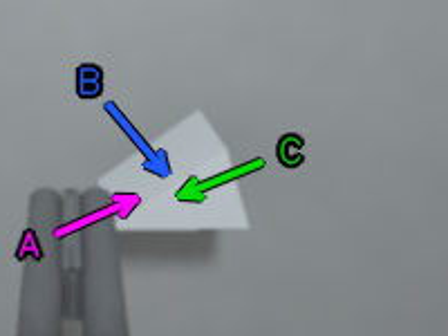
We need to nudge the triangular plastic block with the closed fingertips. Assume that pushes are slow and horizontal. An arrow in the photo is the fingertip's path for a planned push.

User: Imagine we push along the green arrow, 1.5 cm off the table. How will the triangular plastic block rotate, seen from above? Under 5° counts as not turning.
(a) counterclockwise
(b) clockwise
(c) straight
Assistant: b
